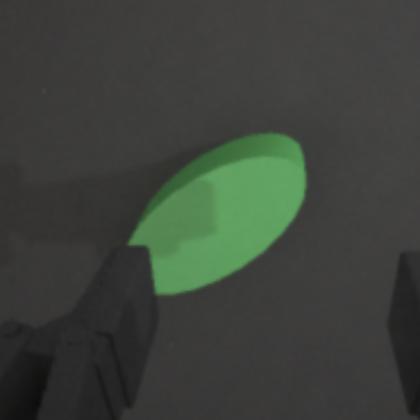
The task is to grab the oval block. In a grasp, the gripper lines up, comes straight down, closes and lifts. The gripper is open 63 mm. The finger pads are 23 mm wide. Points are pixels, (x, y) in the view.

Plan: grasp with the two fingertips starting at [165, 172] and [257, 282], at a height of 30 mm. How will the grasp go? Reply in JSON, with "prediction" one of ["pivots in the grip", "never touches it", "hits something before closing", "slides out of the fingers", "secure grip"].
{"prediction": "never touches it"}
